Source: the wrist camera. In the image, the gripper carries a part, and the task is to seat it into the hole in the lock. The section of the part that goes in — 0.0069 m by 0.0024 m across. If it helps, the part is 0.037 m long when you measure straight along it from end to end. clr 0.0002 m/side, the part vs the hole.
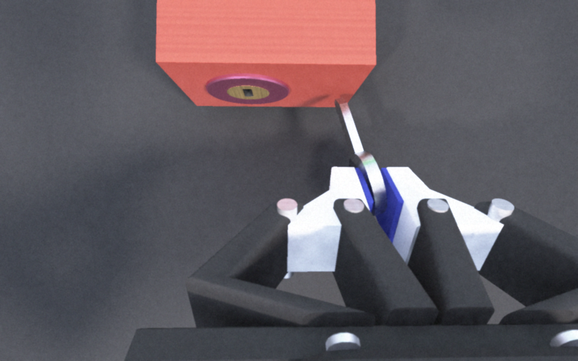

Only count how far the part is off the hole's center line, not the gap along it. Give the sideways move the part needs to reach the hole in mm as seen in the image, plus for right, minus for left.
-27.9 mm
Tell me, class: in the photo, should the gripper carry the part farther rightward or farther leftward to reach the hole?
It should carry it farther leftward.
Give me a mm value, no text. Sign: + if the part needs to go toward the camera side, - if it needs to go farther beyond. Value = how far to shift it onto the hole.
1.9
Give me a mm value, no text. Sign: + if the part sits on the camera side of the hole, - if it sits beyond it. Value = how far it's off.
-1.9
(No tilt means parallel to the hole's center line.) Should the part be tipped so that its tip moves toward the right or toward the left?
Its tip should move toward the right.
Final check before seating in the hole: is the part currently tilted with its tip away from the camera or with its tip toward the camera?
It is tilted with its tip 9° away from the camera.
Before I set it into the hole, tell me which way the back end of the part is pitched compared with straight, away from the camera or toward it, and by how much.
Toward the camera by 9°
